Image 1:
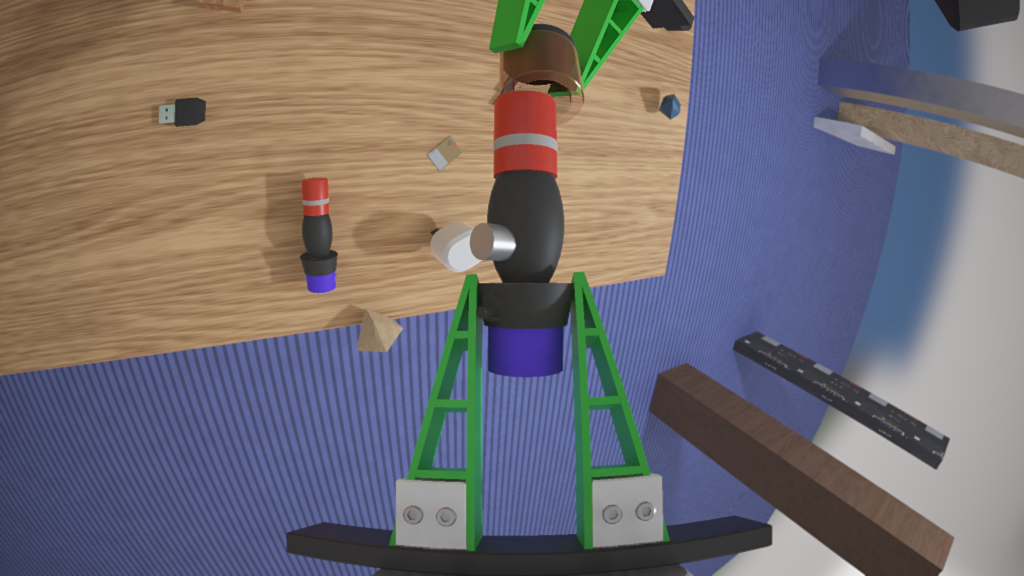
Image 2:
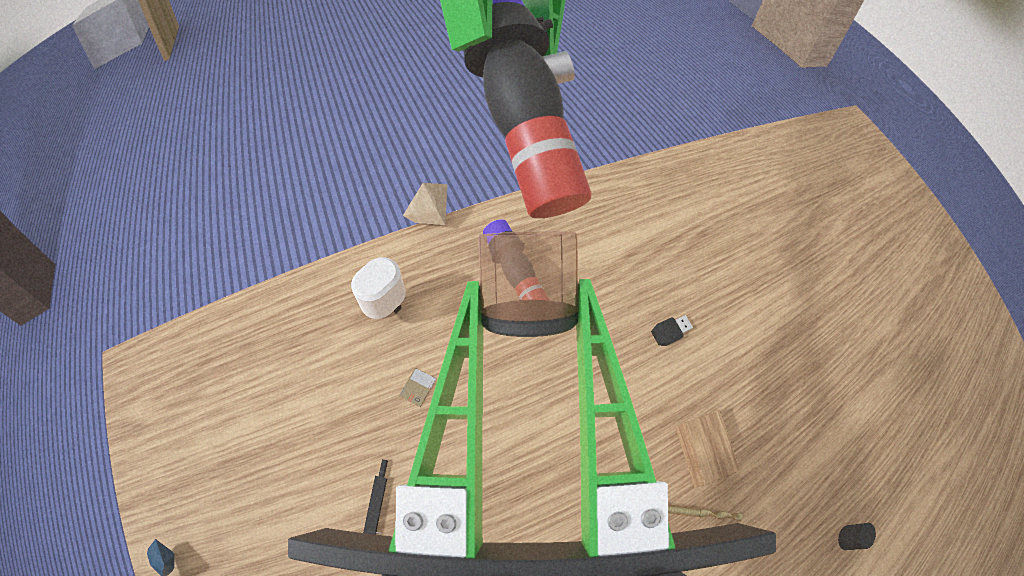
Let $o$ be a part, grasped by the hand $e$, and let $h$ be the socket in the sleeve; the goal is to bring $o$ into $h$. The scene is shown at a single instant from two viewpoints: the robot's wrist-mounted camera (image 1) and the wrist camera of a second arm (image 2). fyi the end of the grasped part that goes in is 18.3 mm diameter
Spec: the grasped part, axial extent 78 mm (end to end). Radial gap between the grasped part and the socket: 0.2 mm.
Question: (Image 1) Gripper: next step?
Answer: Swing the part's rear end 2° right and 22° closer to the camera, pivoting on its tip. Move the part 5.2 mm right and 7.5 mm farther from the camera. Then guide it straight in.
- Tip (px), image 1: (524, 102)
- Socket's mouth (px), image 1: (542, 101)
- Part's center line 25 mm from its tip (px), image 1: (525, 183)
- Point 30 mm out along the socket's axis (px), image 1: (547, 177)
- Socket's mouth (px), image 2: (527, 233)
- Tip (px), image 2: (560, 206)
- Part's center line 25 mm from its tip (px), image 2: (534, 127)
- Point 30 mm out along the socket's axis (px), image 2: (524, 124)
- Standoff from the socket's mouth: 7.1 mm
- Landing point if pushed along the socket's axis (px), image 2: (561, 233)
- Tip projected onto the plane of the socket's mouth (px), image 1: (524, 85)
